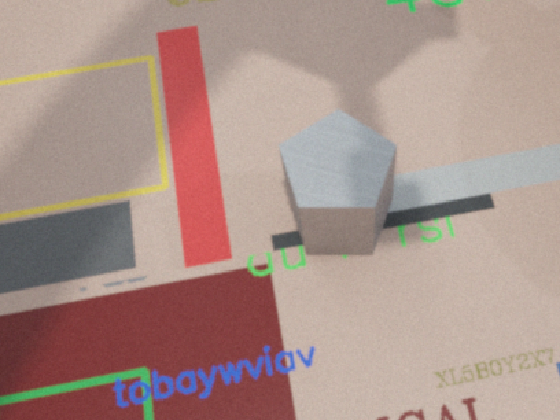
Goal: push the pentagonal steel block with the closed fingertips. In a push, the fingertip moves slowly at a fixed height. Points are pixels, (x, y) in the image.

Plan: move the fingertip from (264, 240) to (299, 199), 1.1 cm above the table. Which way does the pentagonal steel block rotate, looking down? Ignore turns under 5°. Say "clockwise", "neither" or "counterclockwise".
clockwise
